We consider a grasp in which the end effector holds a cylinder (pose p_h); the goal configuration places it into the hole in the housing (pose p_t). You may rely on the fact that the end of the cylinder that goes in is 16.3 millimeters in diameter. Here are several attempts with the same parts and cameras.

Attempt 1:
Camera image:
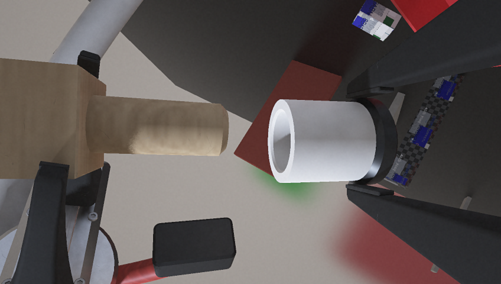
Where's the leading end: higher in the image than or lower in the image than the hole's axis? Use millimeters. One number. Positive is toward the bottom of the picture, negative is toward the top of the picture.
-3

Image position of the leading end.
[225, 130]

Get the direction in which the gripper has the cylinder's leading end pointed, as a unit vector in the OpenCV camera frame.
[0.97, 0.04, 0.25]

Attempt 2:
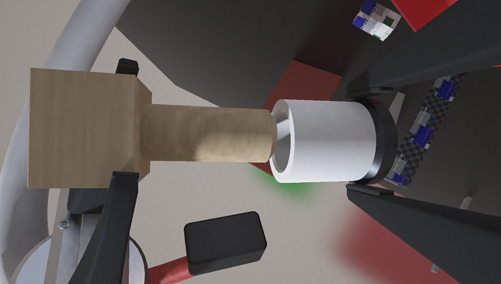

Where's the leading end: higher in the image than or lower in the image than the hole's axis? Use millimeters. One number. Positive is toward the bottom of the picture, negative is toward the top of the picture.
-1

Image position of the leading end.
[271, 136]

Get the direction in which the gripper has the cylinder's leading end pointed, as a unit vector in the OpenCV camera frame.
[0.98, 0.03, 0.20]

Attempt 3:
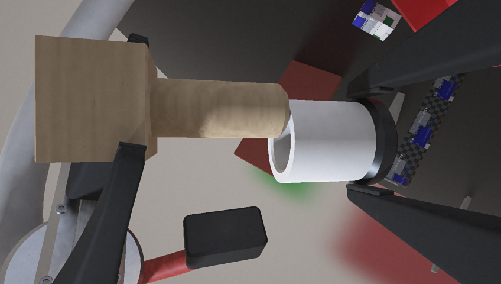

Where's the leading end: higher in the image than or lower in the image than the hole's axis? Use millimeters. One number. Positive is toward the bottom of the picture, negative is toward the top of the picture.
-9

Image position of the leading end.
[282, 111]

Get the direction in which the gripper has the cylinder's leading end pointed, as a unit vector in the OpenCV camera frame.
[0.97, 0.00, 0.23]

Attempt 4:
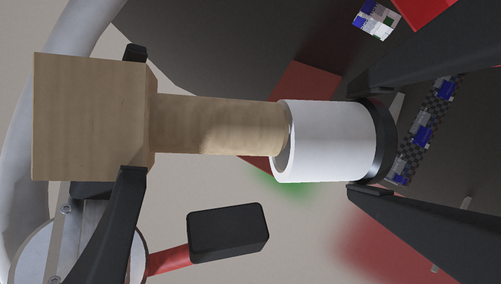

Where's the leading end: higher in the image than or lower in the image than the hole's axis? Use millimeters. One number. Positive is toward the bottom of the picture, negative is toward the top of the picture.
-3

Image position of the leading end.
[281, 129]

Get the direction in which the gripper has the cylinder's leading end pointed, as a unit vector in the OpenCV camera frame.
[0.97, 0.04, 0.23]

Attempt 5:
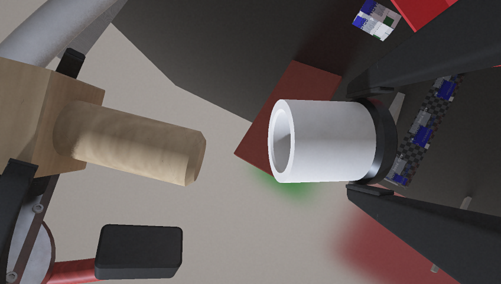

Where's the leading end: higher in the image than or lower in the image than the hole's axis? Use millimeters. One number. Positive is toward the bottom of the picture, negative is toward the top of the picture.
6

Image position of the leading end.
[200, 160]

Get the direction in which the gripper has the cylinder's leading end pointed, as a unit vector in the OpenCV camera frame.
[0.97, 0.25, 0.03]

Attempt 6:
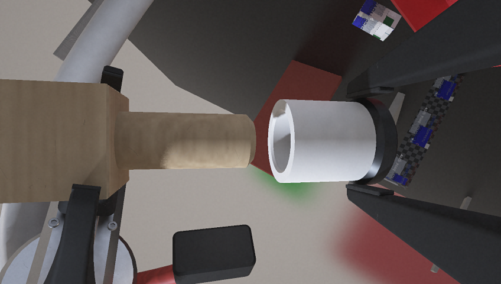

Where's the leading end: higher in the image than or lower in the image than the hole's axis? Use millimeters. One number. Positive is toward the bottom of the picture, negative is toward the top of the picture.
0

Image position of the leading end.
[251, 141]

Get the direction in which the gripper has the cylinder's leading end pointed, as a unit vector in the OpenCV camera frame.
[0.97, 0.00, 0.23]

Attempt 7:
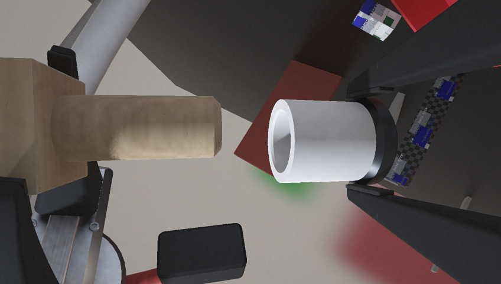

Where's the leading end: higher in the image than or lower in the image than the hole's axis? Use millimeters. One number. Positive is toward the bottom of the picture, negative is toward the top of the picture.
-4

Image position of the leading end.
[220, 126]

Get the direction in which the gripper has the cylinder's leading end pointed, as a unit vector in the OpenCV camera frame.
[0.98, -0.02, 0.18]

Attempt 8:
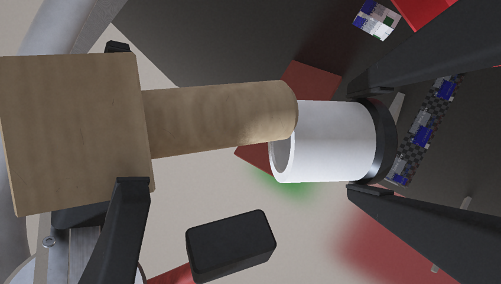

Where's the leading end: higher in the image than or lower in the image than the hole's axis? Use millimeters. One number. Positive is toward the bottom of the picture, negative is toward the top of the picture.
-9

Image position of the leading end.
[287, 109]

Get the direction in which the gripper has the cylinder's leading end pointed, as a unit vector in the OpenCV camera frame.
[0.93, -0.14, 0.33]
